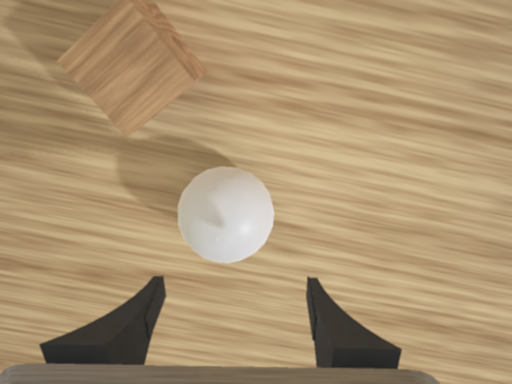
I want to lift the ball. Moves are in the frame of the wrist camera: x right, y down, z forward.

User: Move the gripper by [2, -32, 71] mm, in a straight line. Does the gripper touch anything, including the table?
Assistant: Yes.

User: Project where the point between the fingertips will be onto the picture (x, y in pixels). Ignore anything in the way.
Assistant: [245, 201]

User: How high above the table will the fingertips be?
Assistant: 9 mm

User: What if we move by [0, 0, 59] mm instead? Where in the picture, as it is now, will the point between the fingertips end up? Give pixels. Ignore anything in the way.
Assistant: [241, 258]

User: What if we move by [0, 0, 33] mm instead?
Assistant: [239, 268]

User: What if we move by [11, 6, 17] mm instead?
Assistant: [261, 290]
